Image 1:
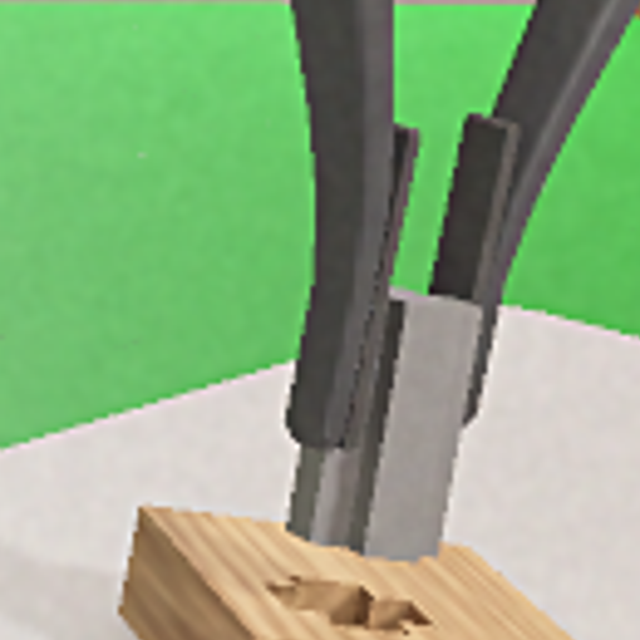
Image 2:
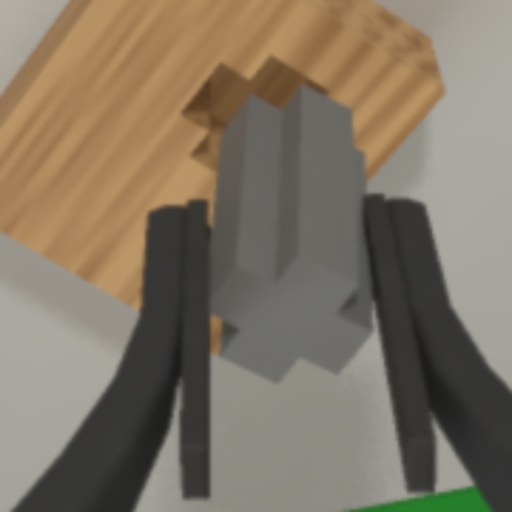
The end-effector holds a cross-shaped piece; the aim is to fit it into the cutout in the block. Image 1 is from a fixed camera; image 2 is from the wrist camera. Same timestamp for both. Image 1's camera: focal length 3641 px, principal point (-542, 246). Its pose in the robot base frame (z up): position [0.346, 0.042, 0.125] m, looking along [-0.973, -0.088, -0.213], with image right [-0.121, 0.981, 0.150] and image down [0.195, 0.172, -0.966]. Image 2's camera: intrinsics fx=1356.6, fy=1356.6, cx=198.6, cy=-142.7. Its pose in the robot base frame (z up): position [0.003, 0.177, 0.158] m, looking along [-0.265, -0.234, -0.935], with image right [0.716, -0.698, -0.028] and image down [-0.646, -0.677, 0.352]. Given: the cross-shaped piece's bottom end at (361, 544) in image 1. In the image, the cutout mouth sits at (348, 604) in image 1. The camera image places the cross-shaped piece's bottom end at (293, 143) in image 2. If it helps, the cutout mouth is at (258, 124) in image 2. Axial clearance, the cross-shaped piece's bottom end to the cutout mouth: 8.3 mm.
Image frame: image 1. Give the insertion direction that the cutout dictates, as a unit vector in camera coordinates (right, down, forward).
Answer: [-0.15, 0.97, 0.21]
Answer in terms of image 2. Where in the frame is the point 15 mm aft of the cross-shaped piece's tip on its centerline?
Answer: (290, 230)
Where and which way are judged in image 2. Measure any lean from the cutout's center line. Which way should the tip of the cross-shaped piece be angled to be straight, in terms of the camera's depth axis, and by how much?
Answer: Away from the camera, 4°
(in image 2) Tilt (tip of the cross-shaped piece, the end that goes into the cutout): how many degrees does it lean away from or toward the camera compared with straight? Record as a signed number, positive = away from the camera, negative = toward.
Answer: -4°
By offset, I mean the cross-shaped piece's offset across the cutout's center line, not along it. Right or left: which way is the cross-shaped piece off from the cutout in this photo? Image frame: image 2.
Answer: It's off to the right.
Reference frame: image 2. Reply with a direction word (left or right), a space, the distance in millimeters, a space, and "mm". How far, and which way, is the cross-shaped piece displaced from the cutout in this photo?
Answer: right 4 mm
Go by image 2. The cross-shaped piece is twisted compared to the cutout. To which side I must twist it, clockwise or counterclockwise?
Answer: Clockwise
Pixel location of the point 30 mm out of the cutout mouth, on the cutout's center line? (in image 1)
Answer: (403, 348)
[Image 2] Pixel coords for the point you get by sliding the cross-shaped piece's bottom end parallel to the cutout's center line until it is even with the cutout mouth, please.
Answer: (290, 106)
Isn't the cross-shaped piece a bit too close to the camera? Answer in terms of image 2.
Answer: Yes
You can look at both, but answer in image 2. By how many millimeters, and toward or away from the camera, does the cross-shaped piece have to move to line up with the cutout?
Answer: 2 mm away from the camera.
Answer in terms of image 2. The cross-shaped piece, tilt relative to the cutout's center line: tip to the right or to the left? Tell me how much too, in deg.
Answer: 3 degrees right
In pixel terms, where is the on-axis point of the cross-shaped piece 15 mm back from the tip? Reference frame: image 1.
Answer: (384, 412)
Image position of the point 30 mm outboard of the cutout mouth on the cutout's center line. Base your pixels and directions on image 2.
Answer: (262, 282)
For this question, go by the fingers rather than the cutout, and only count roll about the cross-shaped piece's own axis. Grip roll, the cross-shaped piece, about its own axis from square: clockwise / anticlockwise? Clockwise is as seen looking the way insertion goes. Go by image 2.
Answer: Clockwise
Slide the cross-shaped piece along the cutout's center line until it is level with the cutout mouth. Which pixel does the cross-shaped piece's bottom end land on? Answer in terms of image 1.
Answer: (346, 615)
